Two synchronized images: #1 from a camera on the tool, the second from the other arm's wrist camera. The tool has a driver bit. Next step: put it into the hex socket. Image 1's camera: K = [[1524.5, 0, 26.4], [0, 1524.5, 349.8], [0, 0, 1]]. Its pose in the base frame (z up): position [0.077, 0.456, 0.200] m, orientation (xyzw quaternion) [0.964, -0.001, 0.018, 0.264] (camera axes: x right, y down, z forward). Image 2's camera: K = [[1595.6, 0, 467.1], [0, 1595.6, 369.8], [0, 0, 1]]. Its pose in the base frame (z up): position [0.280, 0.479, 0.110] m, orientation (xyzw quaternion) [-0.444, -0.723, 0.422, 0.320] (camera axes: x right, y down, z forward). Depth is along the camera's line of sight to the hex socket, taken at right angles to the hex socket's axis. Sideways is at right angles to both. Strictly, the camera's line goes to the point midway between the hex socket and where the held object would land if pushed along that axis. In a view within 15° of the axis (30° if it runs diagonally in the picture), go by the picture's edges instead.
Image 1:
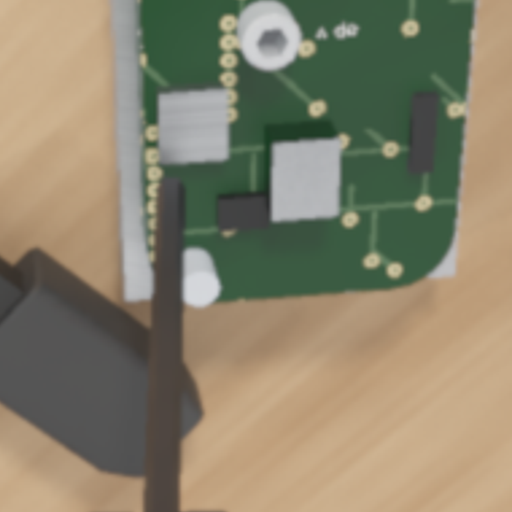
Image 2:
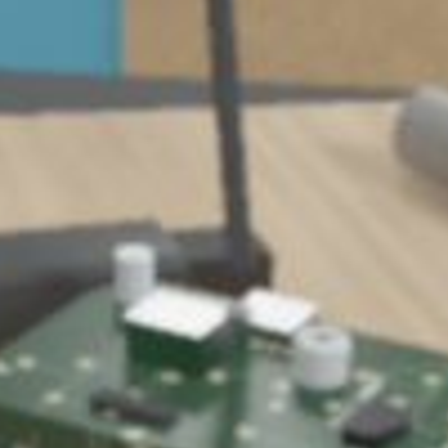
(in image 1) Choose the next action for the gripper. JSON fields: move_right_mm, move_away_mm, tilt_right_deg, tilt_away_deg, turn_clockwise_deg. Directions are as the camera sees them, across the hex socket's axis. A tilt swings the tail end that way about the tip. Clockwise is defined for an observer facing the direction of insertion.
{"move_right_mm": 18.0, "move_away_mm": -12.8, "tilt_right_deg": 11, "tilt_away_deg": -8, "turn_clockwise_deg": -1}
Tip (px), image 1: [170, 186]
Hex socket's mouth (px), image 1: [272, 43]
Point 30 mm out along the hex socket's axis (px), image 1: [321, 139]
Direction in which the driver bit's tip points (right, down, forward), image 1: [0.09, -0.67, 0.74]
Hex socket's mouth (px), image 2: [321, 336]
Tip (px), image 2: [241, 270]
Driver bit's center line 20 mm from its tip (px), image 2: [229, 126]
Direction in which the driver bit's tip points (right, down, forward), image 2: [0.04, 0.96, 0.26]
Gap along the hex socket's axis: 0.5 mm
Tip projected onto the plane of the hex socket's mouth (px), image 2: [241, 274]
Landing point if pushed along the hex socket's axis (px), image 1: [170, 185]

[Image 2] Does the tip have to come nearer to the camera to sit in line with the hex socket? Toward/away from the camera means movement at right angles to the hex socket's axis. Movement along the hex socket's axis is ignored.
Yes

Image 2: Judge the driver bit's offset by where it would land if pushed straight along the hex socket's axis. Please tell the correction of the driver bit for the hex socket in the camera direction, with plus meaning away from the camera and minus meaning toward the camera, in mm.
-19.1 mm
